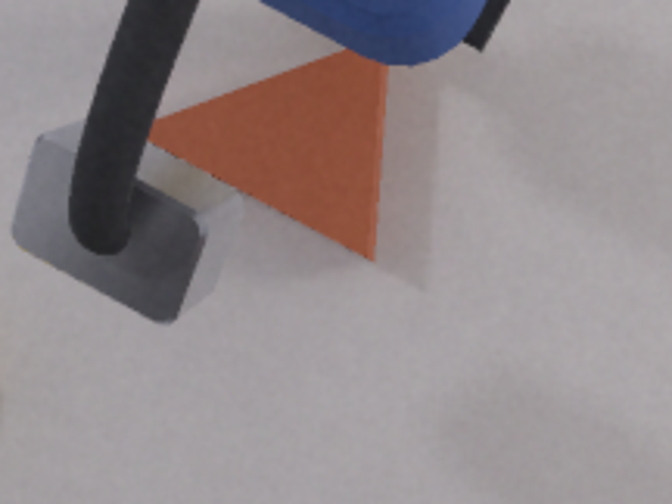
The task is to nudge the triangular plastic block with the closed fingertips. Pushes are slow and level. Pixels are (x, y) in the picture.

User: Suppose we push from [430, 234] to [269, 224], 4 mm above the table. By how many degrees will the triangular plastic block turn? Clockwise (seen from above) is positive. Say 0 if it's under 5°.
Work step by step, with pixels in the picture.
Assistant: In the picture, it goes mostly left.
The center of mass is at [298, 145]. Projected to the push's height, it's at [301, 148].
The push's line passes below the center of mass.
Pushing left, below the center of mass, turns it clockwise.
Answer: 50
